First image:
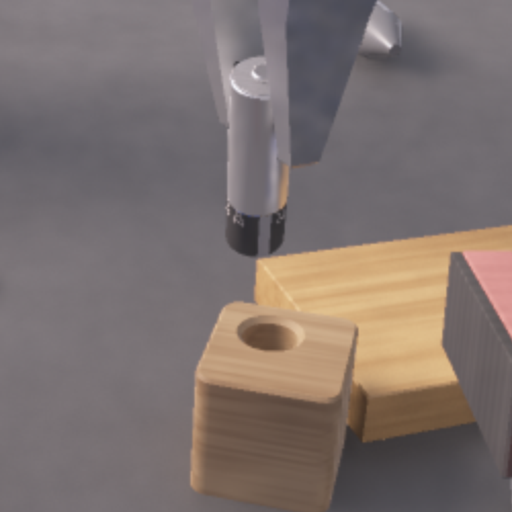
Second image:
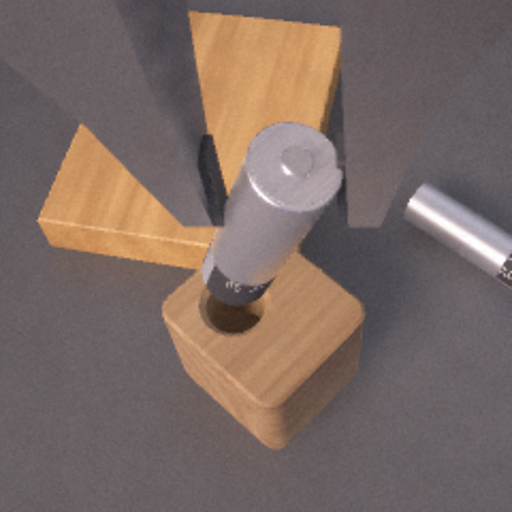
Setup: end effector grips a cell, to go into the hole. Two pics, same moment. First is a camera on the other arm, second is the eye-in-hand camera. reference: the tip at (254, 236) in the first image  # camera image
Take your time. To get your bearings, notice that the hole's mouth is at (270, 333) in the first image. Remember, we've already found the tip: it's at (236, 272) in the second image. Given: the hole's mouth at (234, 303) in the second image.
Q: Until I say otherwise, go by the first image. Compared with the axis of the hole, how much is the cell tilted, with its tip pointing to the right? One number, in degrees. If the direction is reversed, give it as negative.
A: 0
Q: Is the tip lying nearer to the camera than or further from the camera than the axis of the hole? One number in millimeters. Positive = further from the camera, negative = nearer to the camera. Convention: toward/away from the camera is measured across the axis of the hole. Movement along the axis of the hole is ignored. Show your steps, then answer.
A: The first image: tip at (254, 236), hole at (270, 333)
The second image: tip at (236, 272), hole at (234, 303)
Let g be the gap along the axis, d the offset away from the first image's camera, and s the offset to the right in the first image
s ≈ -5.9 mm
In the first image it looks 23.2 mm out along the axis: 0.85 g + 0.53 d + 0.01 s = 23.2
In the second image it looks 1.6 mm across the axis (right is positive): -0.68 d + 0.74 s = 1.6
Solving: g = 32.8 mm, d = -8.8 mm
=> -8.8
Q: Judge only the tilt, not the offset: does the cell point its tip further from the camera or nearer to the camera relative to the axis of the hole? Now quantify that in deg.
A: 19 degrees further
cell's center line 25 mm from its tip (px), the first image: (258, 161)
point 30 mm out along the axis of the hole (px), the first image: (279, 232)
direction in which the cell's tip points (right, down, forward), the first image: [0.01, 0.66, 0.76]
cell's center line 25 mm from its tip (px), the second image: (260, 228)
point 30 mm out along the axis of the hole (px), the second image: (221, 238)
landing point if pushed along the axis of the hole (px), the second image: (248, 339)
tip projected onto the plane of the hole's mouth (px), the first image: (246, 349)
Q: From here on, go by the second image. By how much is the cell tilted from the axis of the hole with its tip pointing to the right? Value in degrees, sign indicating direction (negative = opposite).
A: -12
